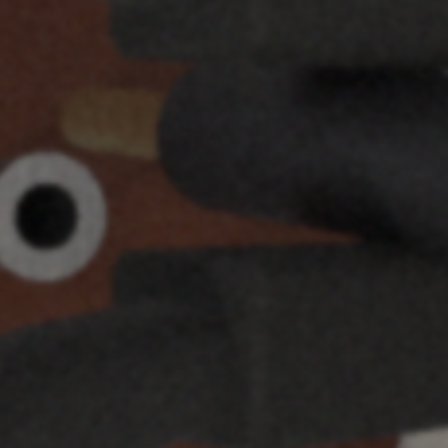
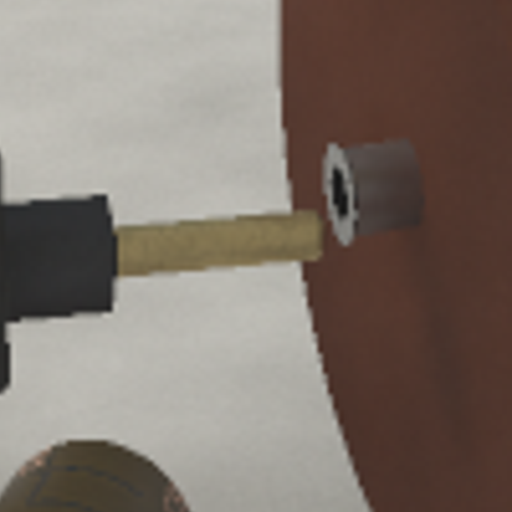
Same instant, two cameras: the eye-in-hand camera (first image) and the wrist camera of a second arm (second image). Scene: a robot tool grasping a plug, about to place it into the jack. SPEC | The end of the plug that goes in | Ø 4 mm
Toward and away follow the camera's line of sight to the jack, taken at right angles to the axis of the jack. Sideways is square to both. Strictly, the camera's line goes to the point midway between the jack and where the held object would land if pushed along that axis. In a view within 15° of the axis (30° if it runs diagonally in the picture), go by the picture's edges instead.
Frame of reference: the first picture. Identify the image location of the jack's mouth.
[46, 216]

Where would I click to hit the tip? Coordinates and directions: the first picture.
[84, 116]

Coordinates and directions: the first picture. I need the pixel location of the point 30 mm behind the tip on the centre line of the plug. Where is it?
[342, 148]

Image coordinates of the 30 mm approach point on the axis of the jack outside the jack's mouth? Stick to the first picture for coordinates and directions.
[310, 230]

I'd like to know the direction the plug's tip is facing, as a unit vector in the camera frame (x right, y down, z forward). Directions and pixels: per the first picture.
[-0.70, -0.08, 0.71]

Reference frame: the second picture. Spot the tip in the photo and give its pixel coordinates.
[322, 234]

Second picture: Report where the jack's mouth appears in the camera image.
[340, 193]

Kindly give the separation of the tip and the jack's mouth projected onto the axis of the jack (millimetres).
3.7 mm

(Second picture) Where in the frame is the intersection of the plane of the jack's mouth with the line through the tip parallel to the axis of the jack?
[364, 227]

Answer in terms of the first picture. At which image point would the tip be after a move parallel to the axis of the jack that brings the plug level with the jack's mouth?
[56, 117]

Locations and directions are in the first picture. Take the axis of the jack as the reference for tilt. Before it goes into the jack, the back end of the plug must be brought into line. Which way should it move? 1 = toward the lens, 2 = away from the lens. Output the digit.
2

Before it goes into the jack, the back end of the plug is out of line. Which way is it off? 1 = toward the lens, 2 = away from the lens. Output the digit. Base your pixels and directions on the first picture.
1

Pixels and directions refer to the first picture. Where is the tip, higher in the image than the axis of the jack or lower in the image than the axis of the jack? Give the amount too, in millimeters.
Higher, 6.6 mm

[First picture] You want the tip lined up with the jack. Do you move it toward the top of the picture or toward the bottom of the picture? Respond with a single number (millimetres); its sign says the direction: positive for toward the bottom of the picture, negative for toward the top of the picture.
+6.6

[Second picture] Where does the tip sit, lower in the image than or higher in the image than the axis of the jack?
Lower

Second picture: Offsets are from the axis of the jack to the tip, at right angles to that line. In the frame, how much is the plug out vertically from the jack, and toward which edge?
3.0 mm, toward the bottom edge
